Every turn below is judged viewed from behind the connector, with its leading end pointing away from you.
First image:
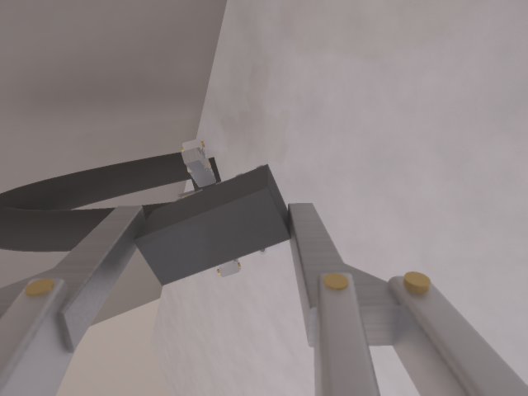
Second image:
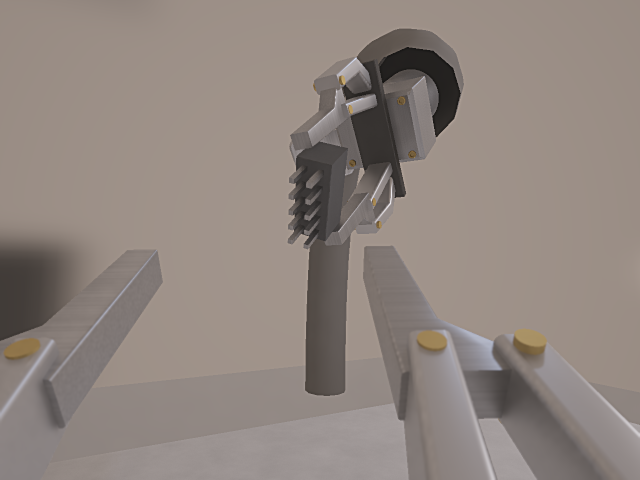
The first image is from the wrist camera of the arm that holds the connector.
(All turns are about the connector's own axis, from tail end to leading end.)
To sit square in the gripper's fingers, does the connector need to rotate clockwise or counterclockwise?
clockwise
